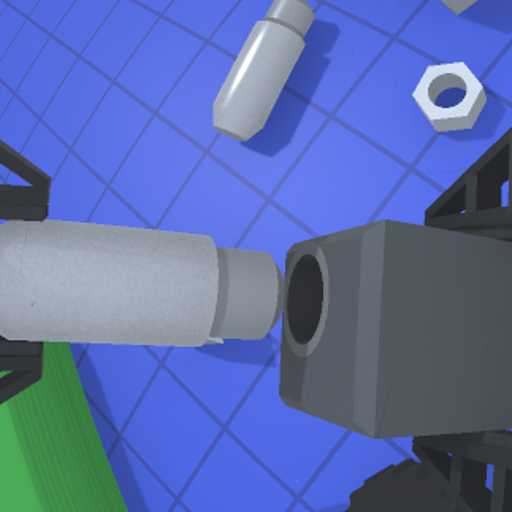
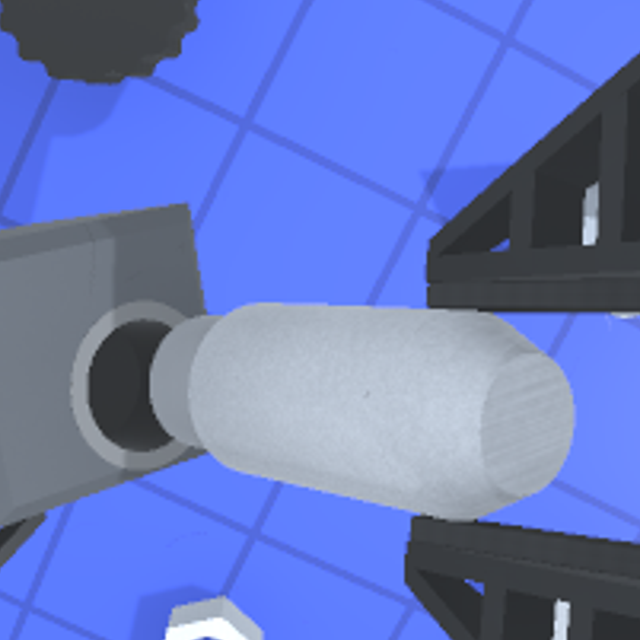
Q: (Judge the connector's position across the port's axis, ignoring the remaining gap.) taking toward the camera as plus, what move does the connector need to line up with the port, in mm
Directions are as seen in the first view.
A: +4.8 mm

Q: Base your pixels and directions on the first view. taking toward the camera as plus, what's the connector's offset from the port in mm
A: -4.8 mm

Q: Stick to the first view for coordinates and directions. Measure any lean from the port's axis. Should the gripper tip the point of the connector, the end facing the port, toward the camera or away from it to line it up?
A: Toward the camera

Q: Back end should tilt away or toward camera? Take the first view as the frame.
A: away

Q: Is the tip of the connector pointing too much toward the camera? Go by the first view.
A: No
